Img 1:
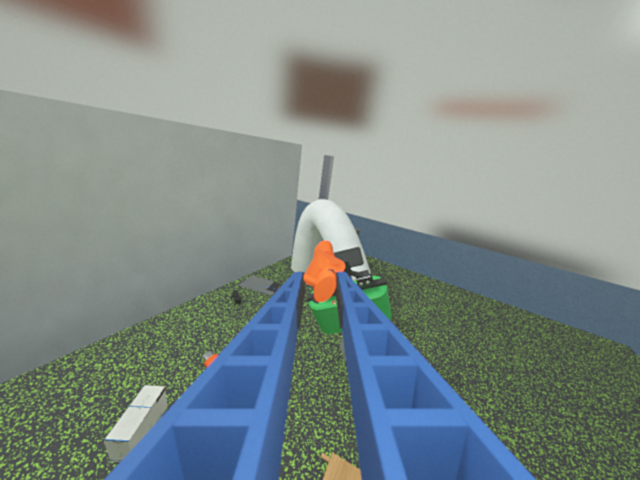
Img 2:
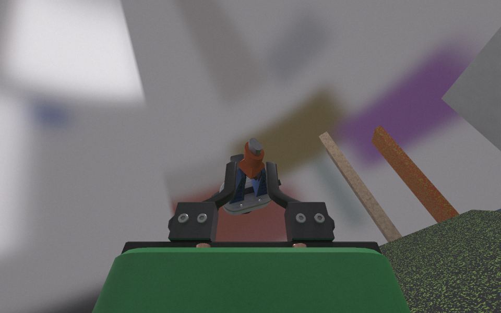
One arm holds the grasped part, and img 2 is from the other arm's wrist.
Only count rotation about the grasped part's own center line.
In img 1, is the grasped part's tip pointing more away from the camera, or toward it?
Away

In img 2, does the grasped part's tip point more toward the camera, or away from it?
Toward

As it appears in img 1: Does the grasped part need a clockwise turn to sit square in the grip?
No

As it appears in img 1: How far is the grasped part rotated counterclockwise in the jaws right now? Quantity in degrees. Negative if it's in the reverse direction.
-27

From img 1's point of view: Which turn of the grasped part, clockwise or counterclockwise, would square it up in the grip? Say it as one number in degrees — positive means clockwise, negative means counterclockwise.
-27
